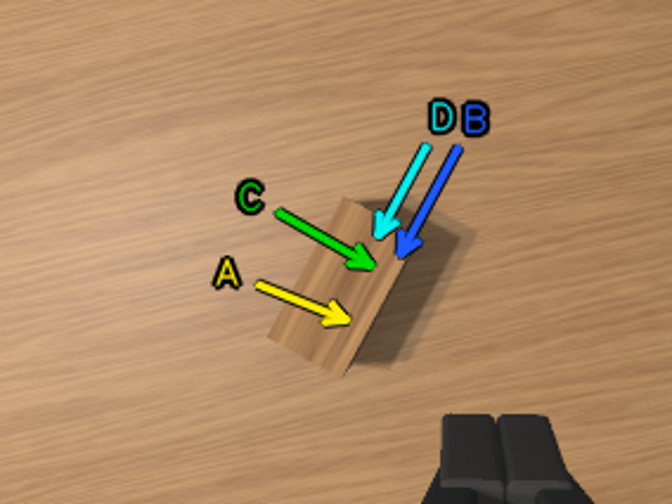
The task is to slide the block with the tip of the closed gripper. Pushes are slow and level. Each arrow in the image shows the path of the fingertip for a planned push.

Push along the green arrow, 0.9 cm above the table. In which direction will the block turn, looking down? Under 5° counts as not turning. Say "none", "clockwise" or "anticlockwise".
clockwise
